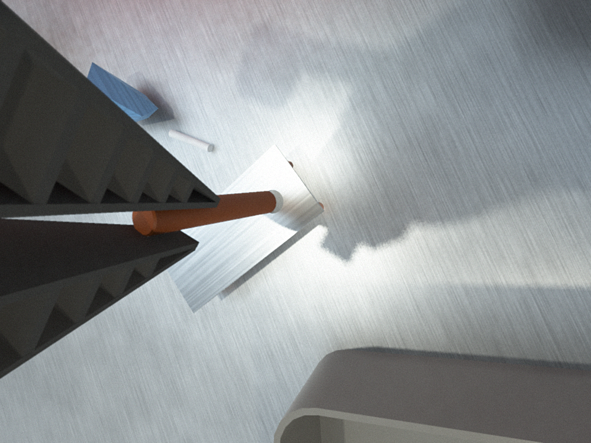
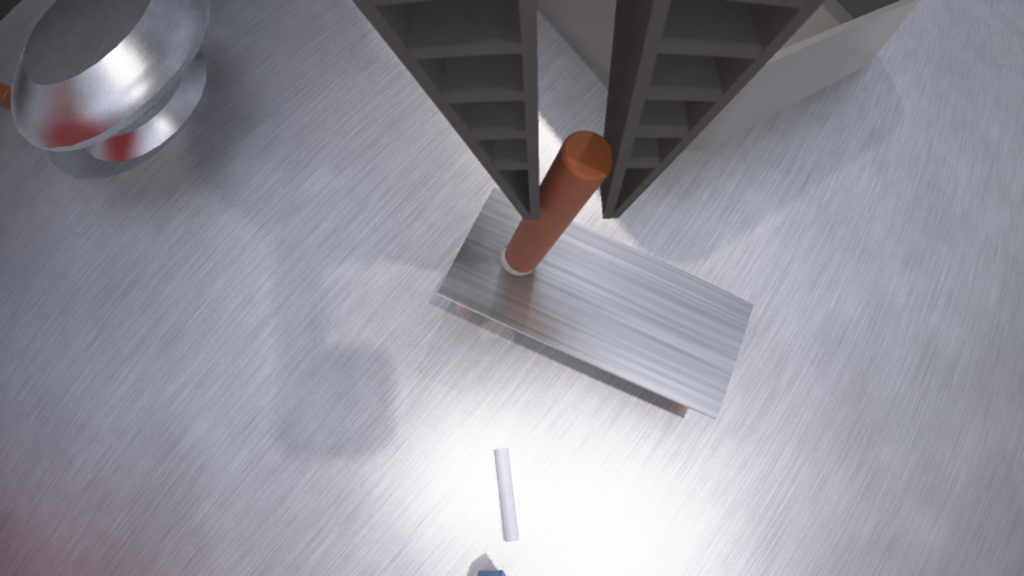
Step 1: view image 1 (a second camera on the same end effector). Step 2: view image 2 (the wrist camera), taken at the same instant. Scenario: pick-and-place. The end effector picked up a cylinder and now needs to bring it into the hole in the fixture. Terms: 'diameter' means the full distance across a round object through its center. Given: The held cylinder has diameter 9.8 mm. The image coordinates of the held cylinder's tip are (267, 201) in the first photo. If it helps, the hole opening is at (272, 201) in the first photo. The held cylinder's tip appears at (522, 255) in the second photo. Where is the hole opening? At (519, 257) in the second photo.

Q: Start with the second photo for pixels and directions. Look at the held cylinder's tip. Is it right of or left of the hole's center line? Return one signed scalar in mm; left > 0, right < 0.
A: -1
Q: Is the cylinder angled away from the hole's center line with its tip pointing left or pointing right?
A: left
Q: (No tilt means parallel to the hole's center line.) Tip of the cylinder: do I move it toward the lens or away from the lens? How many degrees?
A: Toward the lens, 4°
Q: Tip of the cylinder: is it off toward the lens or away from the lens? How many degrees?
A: Away from the lens, 4°
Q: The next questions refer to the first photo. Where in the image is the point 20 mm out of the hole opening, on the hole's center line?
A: (250, 201)
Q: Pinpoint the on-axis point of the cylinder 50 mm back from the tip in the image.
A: (176, 214)
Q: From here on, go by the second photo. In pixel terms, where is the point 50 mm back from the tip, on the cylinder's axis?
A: (571, 180)
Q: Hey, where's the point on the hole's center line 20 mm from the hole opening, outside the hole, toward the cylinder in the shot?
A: (524, 228)
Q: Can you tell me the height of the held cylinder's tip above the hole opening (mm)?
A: 3 mm
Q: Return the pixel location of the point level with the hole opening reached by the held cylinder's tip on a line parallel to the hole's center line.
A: (521, 260)
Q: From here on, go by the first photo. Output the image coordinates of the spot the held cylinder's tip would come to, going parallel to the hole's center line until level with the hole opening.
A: (270, 201)
